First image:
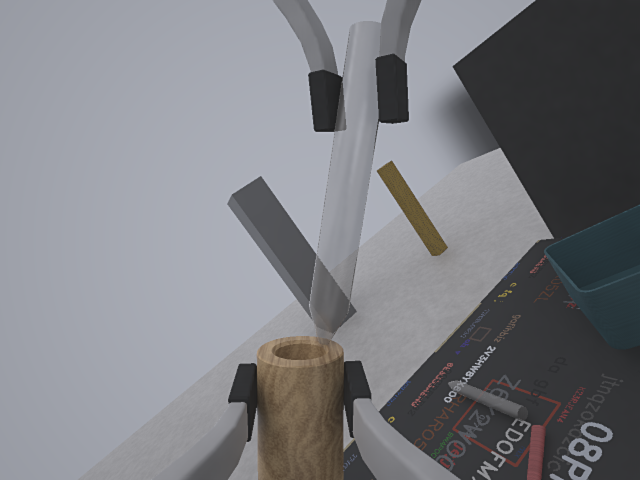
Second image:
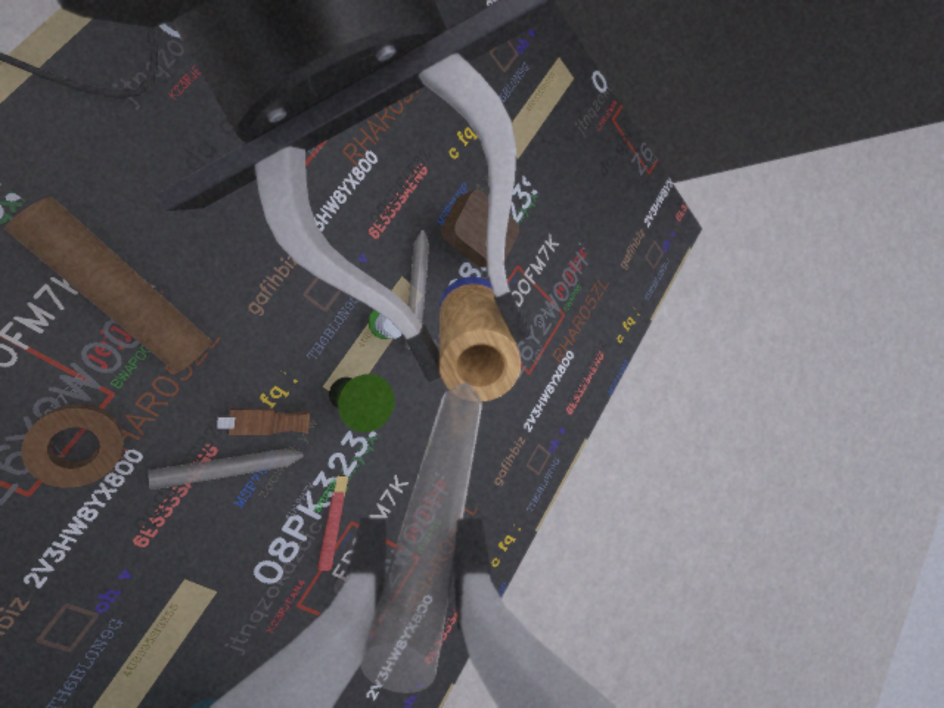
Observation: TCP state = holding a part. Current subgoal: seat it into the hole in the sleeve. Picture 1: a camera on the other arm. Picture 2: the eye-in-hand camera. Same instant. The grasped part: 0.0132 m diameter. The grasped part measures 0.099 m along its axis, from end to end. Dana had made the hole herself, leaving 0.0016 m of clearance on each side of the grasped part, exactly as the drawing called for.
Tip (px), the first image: (323, 342)
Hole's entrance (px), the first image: (300, 349)
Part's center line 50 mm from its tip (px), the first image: (346, 193)
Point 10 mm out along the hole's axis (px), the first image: (300, 318)
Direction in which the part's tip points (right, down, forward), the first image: [-0.14, 0.98, 0.12]
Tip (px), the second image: (465, 386)
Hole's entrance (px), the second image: (480, 367)
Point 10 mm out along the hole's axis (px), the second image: (482, 382)
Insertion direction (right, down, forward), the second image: [-0.06, -0.45, 0.89]
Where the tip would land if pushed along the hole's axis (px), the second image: (465, 386)
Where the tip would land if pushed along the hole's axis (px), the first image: (323, 344)
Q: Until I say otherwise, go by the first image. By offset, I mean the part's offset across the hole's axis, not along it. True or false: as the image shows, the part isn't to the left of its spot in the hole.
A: True
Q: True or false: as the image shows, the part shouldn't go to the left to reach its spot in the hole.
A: False
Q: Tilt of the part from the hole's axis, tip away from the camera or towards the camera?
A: Away
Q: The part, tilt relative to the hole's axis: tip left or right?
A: Left
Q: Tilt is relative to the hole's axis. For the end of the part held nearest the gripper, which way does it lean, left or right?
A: right
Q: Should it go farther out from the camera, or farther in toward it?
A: Farther in toward the camera, 4.5 mm.
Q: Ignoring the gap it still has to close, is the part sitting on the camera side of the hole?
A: No
